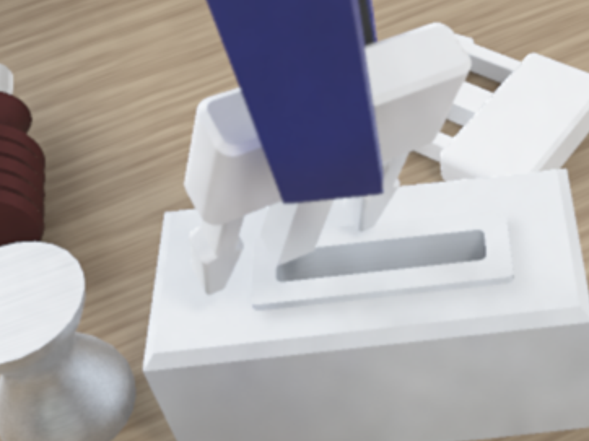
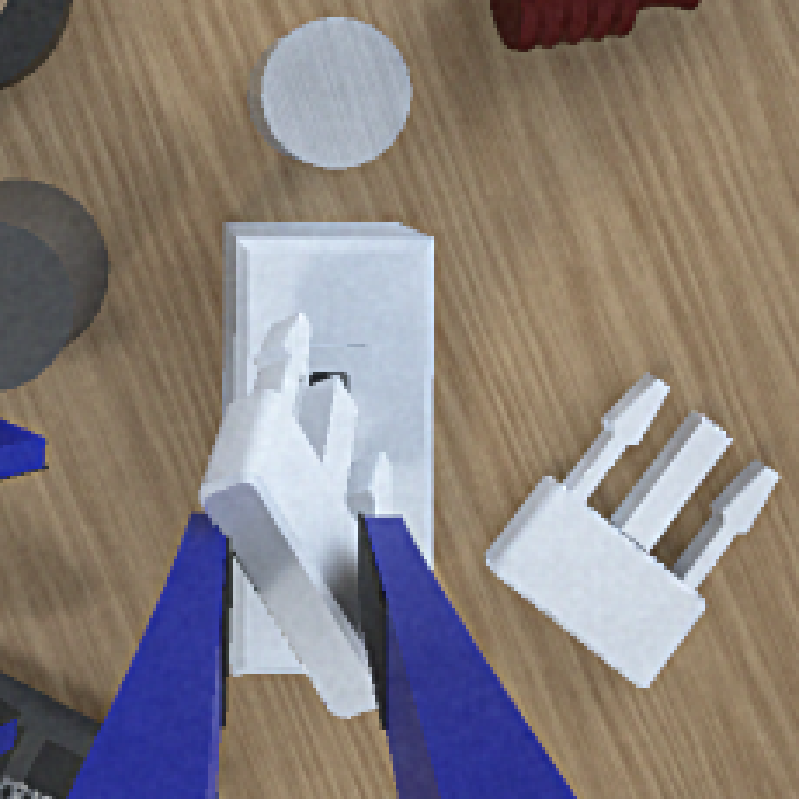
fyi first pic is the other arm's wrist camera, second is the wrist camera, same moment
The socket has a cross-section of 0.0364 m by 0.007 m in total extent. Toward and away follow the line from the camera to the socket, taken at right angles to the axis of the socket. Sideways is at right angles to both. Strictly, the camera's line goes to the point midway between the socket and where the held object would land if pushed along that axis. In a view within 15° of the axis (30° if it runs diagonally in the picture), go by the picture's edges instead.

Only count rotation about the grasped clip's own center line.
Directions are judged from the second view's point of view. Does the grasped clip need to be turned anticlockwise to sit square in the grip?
no
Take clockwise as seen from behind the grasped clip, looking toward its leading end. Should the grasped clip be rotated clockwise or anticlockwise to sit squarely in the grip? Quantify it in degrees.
clockwise, 29 degrees
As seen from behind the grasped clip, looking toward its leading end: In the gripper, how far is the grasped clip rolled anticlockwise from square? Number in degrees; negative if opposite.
+29
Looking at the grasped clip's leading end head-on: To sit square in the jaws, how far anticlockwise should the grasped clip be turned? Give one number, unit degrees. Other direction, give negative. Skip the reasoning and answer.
+29
